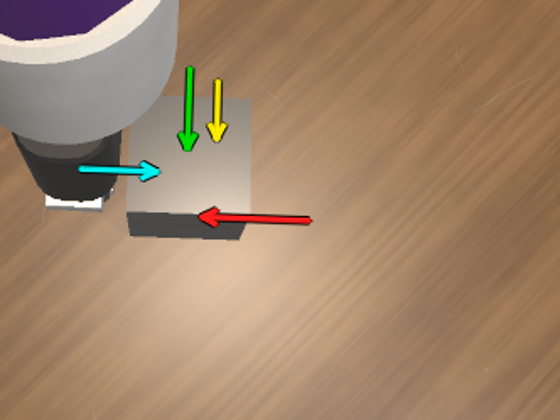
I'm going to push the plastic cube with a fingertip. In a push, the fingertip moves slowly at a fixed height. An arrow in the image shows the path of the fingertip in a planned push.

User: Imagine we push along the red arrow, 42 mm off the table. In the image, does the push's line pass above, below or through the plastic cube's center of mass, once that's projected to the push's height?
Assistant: Below it

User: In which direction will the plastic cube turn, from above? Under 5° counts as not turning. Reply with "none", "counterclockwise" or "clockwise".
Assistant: clockwise
